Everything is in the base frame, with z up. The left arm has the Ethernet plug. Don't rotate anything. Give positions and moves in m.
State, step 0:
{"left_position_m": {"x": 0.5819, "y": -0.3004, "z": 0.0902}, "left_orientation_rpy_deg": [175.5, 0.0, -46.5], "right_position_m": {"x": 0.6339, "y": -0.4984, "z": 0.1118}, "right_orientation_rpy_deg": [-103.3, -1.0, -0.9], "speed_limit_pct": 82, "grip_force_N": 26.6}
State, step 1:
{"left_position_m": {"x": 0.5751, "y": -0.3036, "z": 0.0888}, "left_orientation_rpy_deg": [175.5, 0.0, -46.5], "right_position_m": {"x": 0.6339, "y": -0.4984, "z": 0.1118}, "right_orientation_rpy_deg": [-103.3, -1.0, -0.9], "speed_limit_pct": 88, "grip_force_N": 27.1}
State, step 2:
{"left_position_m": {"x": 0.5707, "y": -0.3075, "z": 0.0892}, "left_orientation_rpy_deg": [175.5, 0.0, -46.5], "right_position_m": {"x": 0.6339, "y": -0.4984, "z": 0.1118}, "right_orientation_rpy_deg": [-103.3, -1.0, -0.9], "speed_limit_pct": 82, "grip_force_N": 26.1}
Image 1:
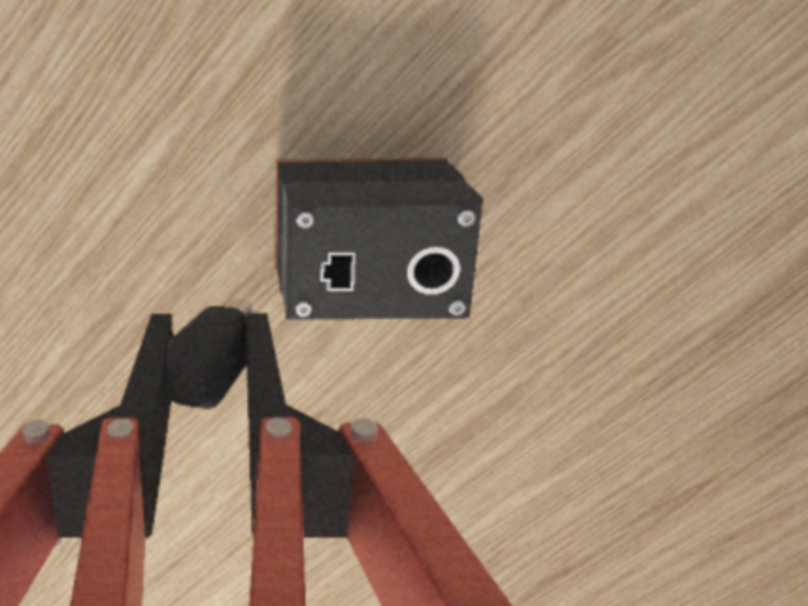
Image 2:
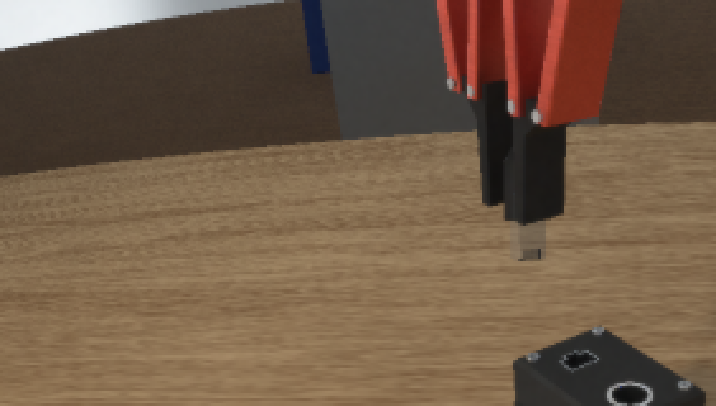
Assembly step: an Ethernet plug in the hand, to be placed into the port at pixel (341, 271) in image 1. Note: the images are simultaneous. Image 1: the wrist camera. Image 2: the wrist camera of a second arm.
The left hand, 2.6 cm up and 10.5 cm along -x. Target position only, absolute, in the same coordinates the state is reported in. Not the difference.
{"x": 0.4657, "y": -0.3075, "z": 0.1152}
